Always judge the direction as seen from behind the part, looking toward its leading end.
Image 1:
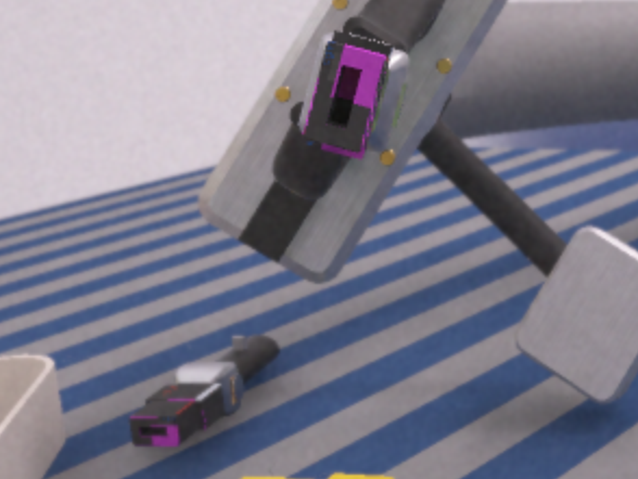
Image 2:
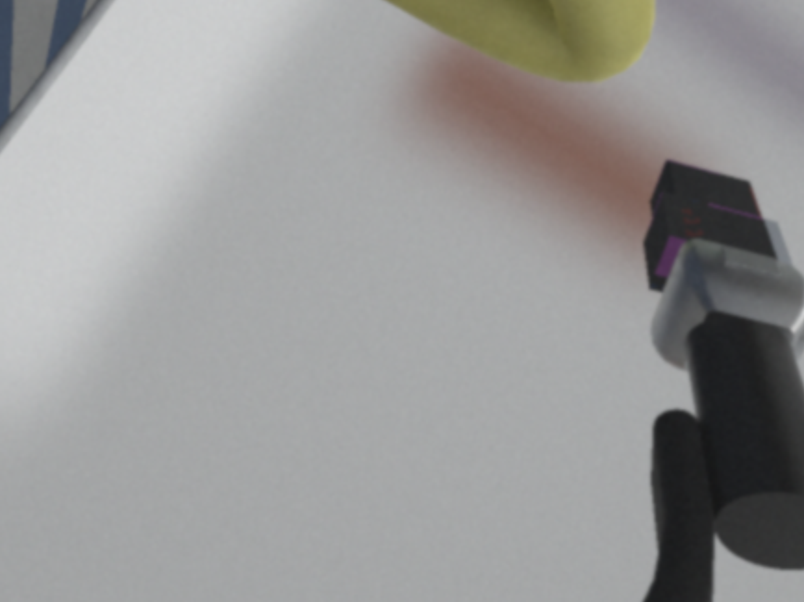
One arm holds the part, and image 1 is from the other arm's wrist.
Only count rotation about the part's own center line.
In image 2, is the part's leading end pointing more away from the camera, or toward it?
Away
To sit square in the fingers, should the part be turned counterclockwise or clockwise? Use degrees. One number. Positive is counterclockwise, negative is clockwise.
16.7
